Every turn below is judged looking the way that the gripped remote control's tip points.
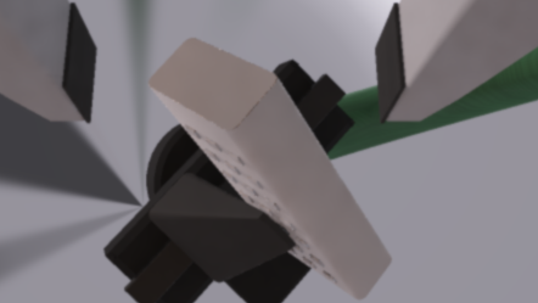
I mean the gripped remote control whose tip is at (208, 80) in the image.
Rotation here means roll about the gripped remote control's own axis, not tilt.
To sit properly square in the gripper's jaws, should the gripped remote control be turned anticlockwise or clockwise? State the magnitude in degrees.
3.5° anticlockwise
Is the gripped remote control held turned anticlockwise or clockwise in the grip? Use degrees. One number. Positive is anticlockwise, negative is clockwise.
-3.5
